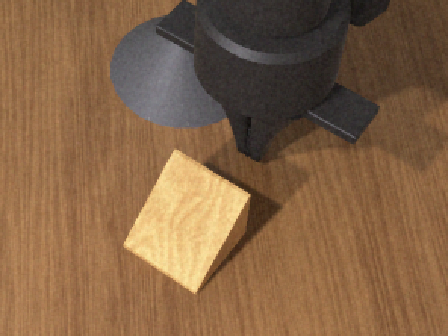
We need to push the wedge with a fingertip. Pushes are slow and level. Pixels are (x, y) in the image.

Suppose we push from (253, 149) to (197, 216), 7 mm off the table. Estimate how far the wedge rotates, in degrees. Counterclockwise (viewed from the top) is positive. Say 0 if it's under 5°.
0
